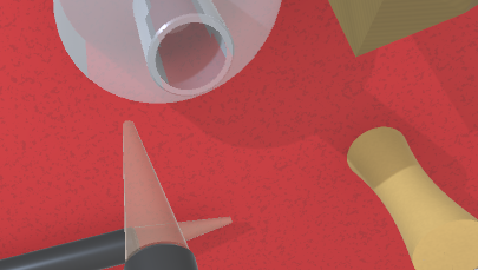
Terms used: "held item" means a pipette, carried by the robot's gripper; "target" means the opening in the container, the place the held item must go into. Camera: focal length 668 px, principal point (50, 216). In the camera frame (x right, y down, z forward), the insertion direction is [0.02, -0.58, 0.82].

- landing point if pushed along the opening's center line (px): (125, 107)
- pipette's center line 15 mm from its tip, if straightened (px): (135, 168)
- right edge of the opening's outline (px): (226, 46)
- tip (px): (127, 124)
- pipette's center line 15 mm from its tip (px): (142, 189)
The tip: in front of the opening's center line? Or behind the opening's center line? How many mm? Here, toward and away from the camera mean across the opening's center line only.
behind, 5.7 mm
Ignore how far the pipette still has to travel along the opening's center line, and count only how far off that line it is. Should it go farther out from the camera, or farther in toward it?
Farther in toward the camera, 5.7 mm.
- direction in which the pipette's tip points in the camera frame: [-0.09, -0.79, 0.60]
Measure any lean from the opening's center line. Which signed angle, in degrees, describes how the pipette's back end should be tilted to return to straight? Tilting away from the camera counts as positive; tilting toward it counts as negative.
-18°
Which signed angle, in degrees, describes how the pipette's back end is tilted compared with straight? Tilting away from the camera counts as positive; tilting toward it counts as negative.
+18°
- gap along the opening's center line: 6.7 mm
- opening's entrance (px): (190, 57)
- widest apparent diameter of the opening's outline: 73 px
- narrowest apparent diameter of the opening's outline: 64 px
